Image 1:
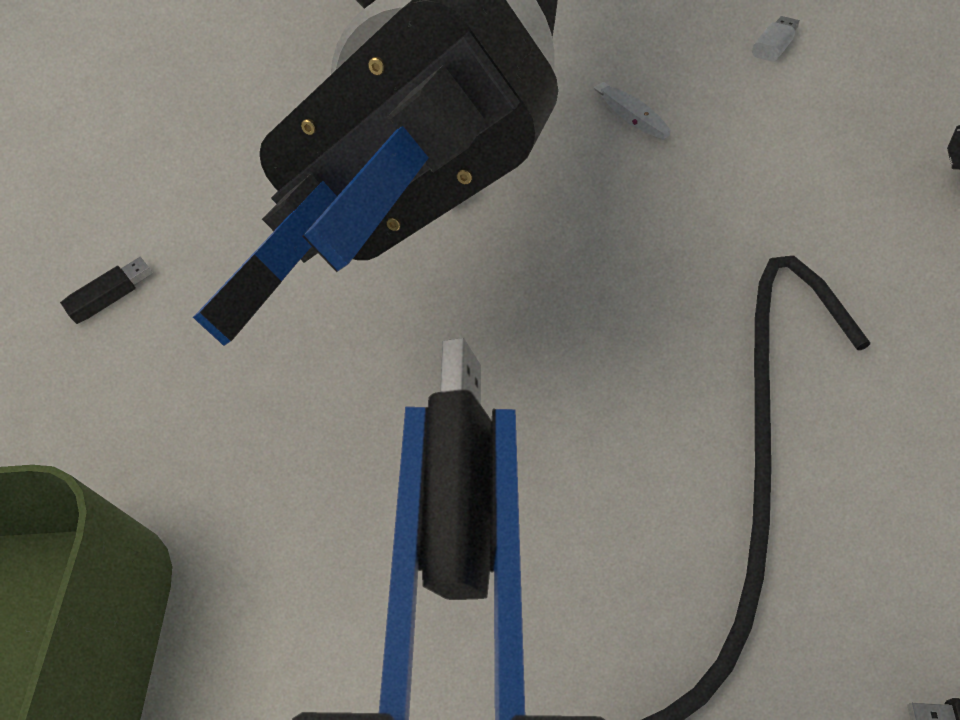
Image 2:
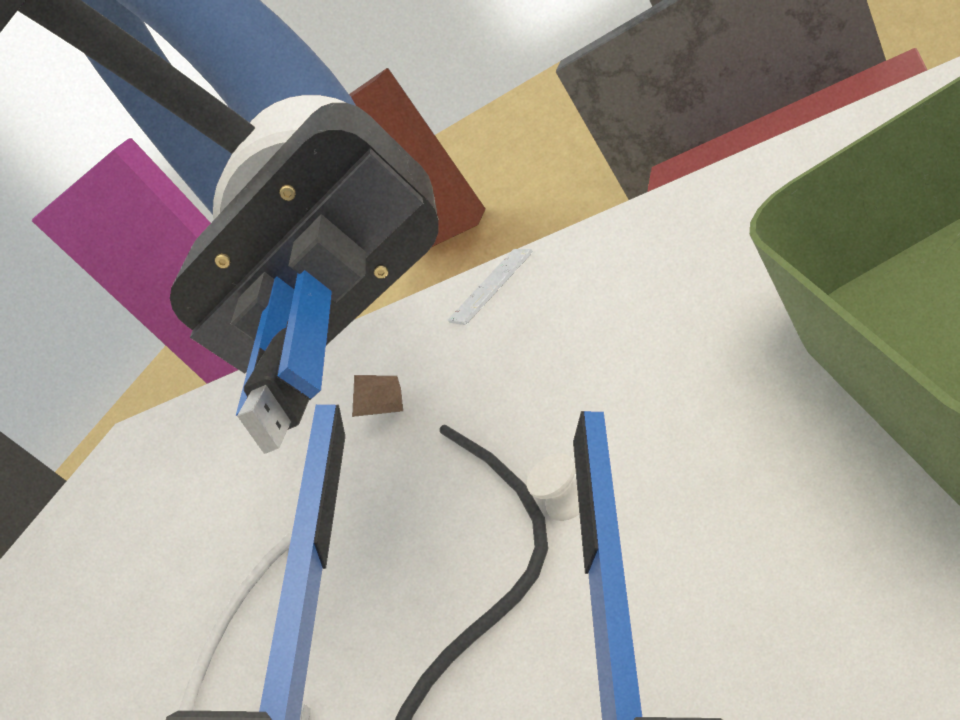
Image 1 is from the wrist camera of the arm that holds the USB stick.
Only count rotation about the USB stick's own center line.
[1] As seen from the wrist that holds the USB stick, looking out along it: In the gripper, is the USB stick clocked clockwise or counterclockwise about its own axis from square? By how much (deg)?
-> 19° counterclockwise
